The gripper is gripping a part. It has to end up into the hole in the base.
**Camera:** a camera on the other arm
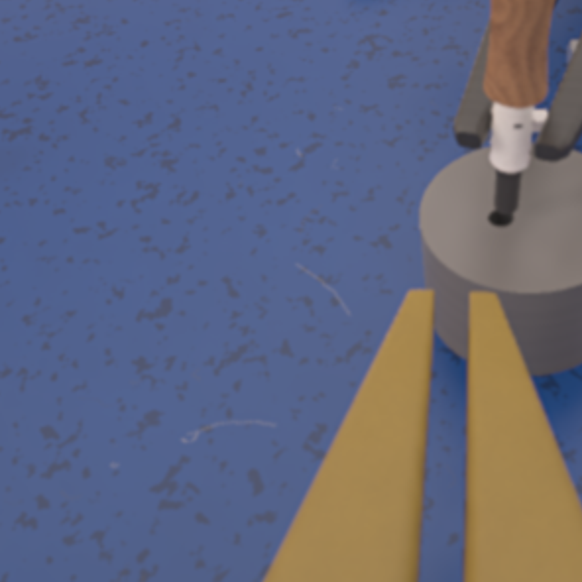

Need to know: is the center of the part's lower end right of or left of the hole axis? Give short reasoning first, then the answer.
Lower end at [506, 206], hole at [501, 217]
Gap along the axis ≈ 3.5 mm
Pushed straight in, it lands at [506, 219]
Its miss has a component of 5.1 px right
Scale that way ≈ 5.26 px/mm
Offset = 5.1 / 5.26 = 1.0 mm
=> right
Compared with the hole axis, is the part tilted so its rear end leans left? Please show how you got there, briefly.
Lower end at [506, 206]
30 mm back along its center line: [516, 77]
If it were straight, that would be at [506, 75]
The difference has a component of 9.4 px right
At about 6.01 px/mm, that's 9.4 / 6.01 = 1.6 mm
Its rear end leans asin(1.6 / 30) = 3° that way, so its lower end points left
=> no
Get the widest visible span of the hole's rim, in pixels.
26
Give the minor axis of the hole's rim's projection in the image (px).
18
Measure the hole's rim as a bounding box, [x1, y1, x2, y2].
[487, 208, 514, 227]
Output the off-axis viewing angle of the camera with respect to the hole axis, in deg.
46
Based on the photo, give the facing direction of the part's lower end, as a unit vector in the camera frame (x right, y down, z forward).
[-0.03, 0.74, 0.67]
